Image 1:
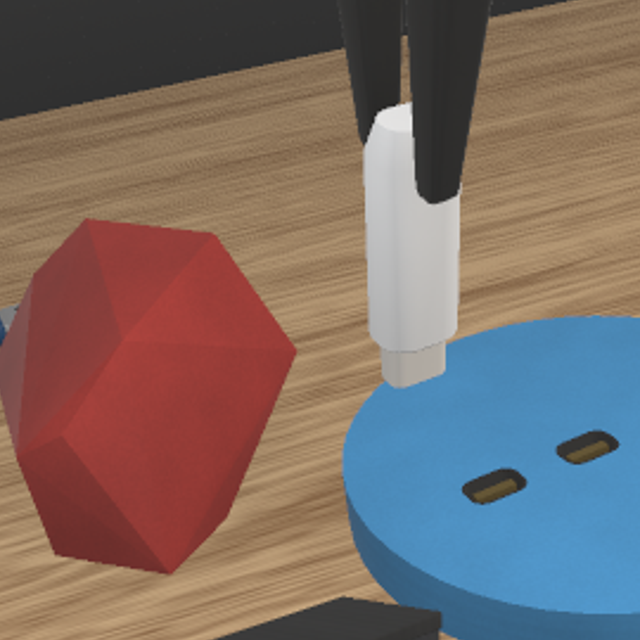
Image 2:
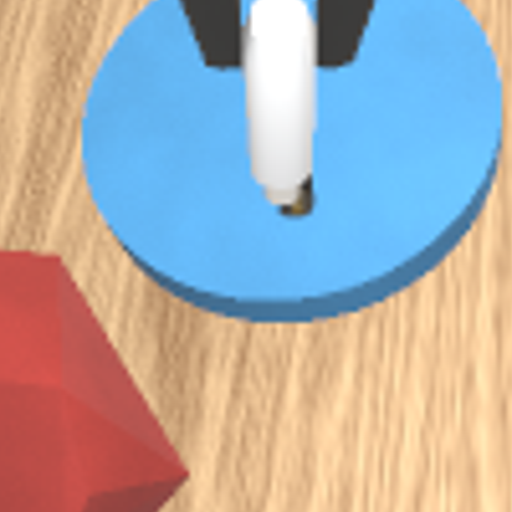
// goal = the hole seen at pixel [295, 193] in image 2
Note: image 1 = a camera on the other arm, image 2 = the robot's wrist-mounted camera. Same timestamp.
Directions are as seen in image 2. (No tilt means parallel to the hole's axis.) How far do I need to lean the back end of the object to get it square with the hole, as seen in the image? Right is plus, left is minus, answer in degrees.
-8°
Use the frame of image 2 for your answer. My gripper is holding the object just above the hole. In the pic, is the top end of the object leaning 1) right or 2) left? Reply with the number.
1
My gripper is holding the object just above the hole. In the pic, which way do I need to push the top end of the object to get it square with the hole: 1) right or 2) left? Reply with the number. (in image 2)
2
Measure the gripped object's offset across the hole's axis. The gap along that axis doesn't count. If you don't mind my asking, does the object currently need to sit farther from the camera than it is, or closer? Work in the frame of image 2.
farther
